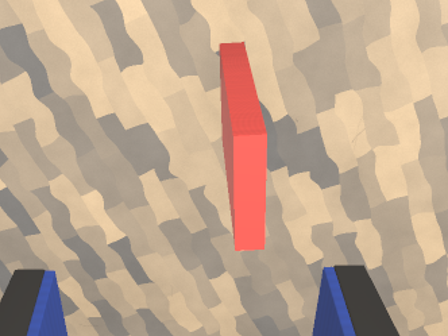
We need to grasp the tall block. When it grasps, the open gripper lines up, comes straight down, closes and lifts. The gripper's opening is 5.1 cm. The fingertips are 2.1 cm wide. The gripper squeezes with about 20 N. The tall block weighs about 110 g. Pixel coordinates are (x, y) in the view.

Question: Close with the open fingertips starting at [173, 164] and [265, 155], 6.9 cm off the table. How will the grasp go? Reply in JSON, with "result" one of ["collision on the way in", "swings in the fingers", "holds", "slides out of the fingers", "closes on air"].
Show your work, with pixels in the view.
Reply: Way in: clear.
The fingers overlap it by 4.3 cm from their tips.
Width at the pads: 1.9 cm
Once gripped, the pads press on it head-on.
Weight: about 110 g
Center of mass: [239, 137], 0.5 cm horizontally from the middle of where it's gripped
The pads can hold that.
Answer: {"result": "holds"}
